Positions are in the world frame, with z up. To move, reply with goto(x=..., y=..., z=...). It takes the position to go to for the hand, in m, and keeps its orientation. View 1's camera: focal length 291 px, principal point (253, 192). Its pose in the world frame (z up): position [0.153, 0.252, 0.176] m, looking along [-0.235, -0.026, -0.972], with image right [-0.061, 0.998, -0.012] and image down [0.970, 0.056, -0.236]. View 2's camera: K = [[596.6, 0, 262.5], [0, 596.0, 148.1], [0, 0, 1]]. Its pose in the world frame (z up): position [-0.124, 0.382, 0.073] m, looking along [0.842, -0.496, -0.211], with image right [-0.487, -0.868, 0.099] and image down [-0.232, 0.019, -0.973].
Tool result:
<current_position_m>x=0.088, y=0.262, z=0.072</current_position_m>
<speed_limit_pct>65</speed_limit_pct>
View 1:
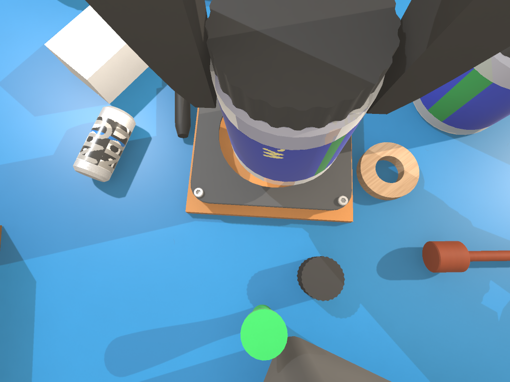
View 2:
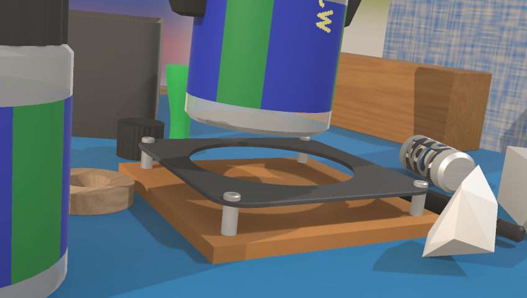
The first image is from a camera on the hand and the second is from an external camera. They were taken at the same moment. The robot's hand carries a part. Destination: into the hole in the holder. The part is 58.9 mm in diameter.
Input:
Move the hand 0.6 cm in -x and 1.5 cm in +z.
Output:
goto(x=0.082, y=0.262, z=0.087)
